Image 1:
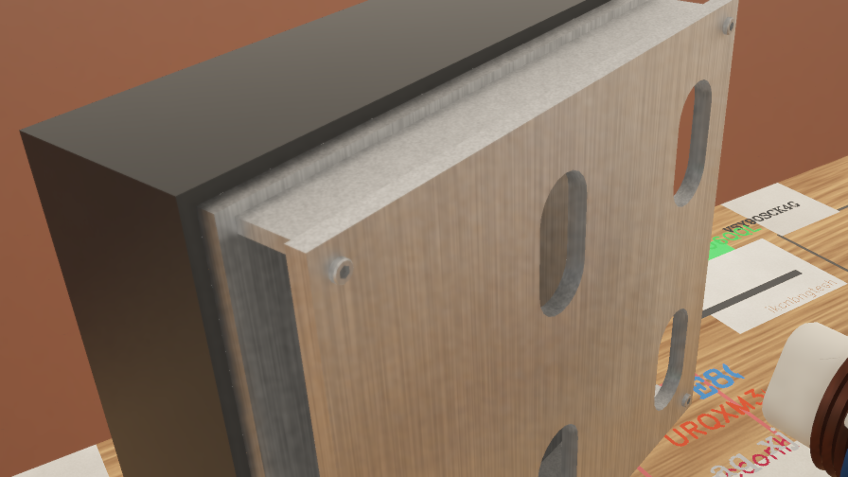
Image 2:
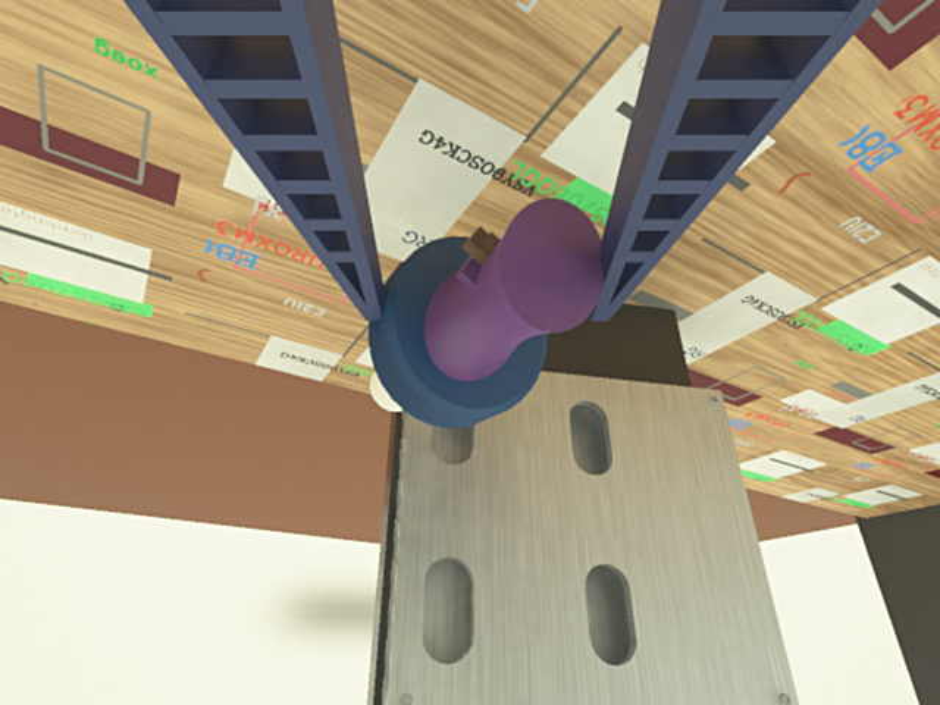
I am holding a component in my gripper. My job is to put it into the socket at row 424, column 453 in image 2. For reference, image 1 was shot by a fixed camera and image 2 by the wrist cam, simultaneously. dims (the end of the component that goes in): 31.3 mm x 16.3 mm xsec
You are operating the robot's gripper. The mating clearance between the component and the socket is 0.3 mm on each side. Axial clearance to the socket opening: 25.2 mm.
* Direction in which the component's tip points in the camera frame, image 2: [-0.52, 0.34, 0.79]
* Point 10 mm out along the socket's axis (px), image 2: (458,414)
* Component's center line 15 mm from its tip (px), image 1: (838,397)

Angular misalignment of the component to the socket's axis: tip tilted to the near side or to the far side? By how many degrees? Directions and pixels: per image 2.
Far side, 1 degree
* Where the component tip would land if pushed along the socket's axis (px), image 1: (705,340)
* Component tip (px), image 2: (402,373)

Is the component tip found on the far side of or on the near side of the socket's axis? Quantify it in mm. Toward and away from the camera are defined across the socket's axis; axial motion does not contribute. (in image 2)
Far side, 1.0 mm

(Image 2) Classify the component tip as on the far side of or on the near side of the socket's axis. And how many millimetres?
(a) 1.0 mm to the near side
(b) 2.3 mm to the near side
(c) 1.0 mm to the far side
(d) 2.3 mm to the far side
c
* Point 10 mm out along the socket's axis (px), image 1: (705,374)
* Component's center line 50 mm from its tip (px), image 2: (479,317)

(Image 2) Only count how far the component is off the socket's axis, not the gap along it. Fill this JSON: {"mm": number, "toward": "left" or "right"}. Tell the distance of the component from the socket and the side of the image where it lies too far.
{"mm": 23.4, "toward": "left"}
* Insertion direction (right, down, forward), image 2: [-0.20, 0.49, 0.85]
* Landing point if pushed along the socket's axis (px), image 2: (396,403)

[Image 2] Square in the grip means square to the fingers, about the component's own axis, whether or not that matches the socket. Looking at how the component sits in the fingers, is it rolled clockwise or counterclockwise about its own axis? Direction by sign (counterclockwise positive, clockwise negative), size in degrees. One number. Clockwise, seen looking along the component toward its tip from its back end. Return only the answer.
-31

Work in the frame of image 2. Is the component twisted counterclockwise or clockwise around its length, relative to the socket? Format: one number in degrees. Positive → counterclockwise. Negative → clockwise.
-28
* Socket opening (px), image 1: (671,360)
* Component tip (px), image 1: (791,372)
